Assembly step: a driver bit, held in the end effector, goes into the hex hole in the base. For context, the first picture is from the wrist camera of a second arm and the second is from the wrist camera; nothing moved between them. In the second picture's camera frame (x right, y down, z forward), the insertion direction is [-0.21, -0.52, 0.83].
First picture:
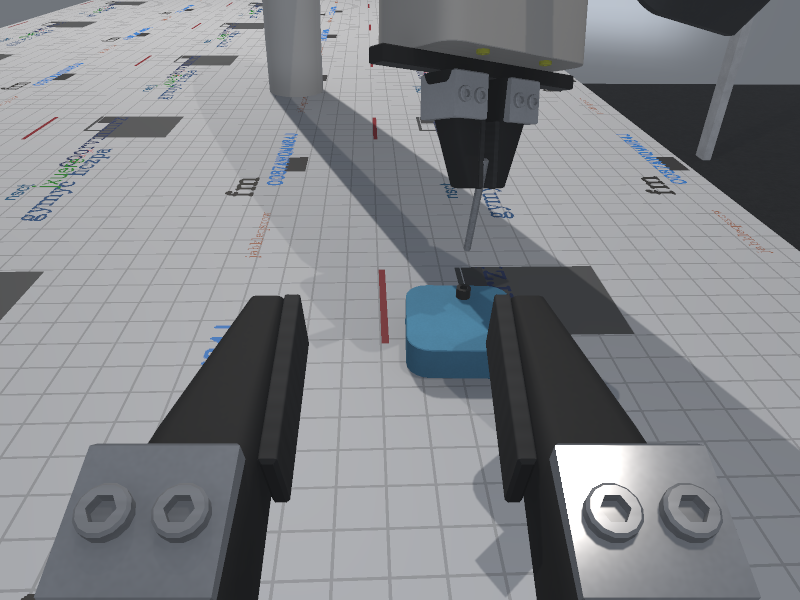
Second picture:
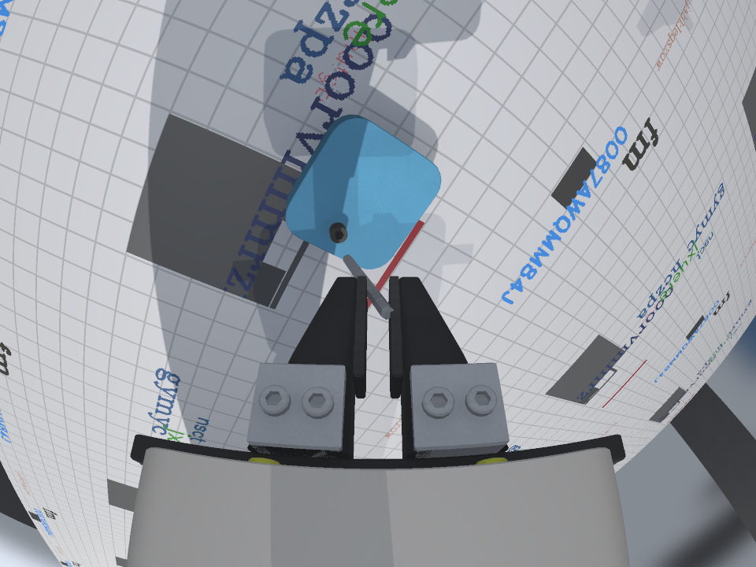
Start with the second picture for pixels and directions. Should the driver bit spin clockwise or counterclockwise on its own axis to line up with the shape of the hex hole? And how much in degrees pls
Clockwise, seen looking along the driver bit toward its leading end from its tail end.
Hard to tell from this view: somewhere between 47° clockwise and 16° clockwise. I'd look again from closer, or from another side.

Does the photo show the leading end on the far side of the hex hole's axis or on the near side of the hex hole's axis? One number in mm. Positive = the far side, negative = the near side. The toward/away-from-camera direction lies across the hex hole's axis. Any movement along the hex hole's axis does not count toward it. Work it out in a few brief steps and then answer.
The second picture: leading end at (347, 258), hex hole at (338, 235)
The first picture: leading end at (466, 249), hex hole at (463, 287)
Let g be the gap along the axis, d the offset away from the second picture's camera, and s the offset to the right in the second picture
s ≈ 0.5 mm
In the second picture it looks 8.4 mm out along the axis: 0.42 g + 0.91 d = 8.4
In the first picture it looks 17.6 mm out along the axis: 0.86 g + 0.3 d - 0.41 s = 17.6
Solving: g = 20.8 mm, d = -0.4 mm
So: -0.4

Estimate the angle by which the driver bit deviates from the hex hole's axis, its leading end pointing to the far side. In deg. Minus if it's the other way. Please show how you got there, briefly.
Leading end at (347, 258)
30 mm back along its center line: (369, 288)
If it were straight, that would be at (362, 309)
The difference has a component of 16.9 px to the near side
At about 3.03 px/mm, that's 16.9 / 3.03 = 5.6 mm
Its tail end leans asin(5.6 / 30) = 11° that way, so its leading end points to the far side
So: 11
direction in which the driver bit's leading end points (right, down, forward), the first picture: [-0.07, 0.71, 0.70]
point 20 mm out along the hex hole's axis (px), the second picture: (345, 258)
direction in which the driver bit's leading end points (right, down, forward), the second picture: [-0.27, -0.33, 0.91]
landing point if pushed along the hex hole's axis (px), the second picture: (339, 234)
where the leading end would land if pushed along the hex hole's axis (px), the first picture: (463, 288)

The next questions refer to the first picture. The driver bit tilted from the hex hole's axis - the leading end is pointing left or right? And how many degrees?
5° left

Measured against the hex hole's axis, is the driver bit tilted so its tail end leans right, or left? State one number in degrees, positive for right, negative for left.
5
